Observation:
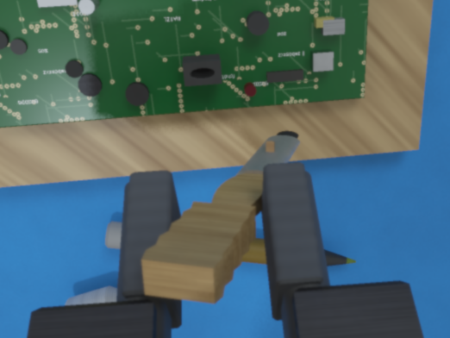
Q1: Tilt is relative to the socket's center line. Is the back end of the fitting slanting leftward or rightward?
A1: It slants leftward.
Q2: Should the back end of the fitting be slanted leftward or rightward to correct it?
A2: It should be slanted rightward.
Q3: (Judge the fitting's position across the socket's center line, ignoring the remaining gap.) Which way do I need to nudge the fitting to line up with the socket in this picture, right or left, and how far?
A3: Left, 17.9 mm
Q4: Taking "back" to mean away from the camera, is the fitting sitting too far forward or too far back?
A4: too far back
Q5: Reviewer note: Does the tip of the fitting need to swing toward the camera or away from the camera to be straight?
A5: The tip needs to swing 12° toward the camera.
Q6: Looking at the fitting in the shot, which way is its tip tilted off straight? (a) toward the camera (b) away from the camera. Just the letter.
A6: b
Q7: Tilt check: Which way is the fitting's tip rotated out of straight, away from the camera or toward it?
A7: The tip is rotated 12° away from the camera.
